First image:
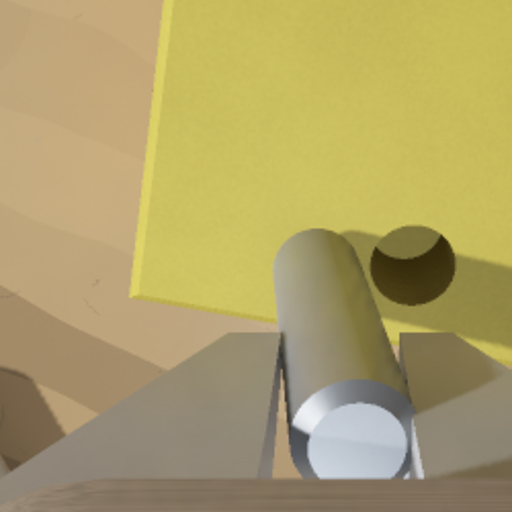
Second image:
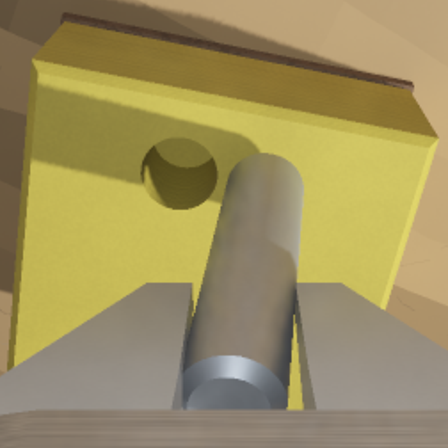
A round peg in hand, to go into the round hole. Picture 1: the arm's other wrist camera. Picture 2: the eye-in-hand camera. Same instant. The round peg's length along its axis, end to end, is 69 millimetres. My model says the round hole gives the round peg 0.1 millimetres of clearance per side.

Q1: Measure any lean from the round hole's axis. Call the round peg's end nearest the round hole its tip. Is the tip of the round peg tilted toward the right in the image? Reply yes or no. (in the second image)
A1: yes
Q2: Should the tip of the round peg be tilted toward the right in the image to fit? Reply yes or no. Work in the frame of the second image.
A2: no
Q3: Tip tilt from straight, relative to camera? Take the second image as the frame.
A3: 4° toward the camera.
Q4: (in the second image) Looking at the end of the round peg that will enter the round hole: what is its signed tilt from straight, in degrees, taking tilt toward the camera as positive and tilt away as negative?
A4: 4°
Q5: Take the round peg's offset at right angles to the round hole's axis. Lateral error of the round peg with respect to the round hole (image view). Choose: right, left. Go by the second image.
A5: Right
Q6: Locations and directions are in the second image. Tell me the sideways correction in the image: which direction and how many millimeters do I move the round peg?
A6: Left, 17.0 mm
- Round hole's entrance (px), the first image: (412, 266)
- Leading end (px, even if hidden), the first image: (315, 267)
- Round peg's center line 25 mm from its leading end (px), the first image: (326, 315)
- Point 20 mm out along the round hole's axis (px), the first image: (421, 310)
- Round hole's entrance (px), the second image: (179, 174)
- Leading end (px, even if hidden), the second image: (265, 184)
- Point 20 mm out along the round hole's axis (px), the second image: (171, 214)
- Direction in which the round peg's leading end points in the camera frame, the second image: [0.09, -0.54, 0.84]
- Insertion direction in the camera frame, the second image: [0.00, -0.48, 0.88]
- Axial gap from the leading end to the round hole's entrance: 3.2 mm
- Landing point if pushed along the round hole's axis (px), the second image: (265, 179)
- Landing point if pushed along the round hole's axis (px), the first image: (316, 261)
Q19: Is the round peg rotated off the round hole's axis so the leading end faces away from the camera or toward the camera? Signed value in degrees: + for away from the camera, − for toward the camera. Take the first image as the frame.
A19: 3
